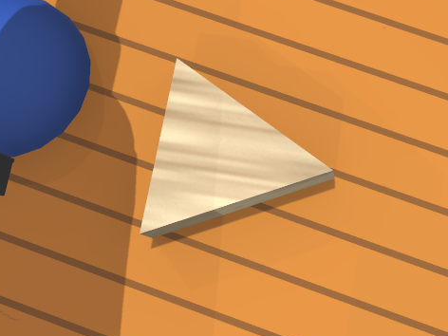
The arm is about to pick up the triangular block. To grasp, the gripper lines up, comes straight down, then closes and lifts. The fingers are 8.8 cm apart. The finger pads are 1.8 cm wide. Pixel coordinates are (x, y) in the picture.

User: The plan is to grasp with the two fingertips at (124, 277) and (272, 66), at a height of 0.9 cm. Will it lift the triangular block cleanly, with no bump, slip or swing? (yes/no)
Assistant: yes
